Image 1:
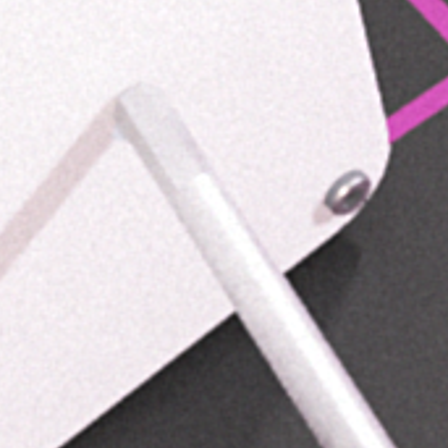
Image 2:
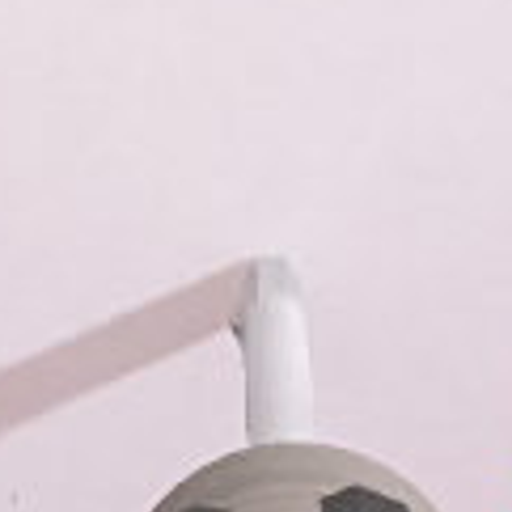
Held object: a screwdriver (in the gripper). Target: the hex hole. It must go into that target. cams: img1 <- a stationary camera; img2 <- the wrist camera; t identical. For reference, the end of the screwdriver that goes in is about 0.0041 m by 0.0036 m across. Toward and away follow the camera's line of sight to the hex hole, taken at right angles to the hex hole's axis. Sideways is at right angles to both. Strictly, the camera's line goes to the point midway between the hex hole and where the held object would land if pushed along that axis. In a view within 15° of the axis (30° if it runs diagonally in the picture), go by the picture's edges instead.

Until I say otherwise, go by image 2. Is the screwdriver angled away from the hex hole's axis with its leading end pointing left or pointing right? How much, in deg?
Right, 8°
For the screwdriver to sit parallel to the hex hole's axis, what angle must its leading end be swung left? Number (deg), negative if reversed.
8
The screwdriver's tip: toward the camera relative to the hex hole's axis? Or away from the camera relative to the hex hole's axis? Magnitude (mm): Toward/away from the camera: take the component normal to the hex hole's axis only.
Toward, 2.4 mm
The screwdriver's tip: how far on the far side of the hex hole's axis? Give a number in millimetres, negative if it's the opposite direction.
-2.4
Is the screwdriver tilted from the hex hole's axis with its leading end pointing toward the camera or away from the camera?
Away
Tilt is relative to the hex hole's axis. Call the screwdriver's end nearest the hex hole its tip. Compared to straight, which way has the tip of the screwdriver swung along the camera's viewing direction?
Away from the camera
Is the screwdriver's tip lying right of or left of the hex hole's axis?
Right
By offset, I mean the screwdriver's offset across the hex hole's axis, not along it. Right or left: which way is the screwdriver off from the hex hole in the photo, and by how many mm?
Right, 2.1 mm
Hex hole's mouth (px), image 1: [135, 120]
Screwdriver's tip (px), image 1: [135, 98]
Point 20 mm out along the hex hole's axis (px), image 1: [302, 290]
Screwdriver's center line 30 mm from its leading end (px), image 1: [329, 401]
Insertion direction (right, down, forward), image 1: [-0.67, -0.63, 0.39]
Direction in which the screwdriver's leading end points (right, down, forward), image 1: [-0.53, -0.72, 0.45]
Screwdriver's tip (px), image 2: [271, 280]
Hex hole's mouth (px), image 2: [260, 322]
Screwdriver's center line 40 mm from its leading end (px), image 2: [286, 504]
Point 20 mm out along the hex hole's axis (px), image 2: [322, 431]
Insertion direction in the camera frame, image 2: [-0.17, -0.07, 0.98]
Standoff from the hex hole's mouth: 0.5 mm
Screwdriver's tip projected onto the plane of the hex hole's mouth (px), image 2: [269, 277]
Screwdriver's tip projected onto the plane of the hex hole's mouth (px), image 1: [131, 94]
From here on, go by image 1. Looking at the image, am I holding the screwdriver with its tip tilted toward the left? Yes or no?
No
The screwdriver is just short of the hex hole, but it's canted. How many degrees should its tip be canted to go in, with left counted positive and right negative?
+10°
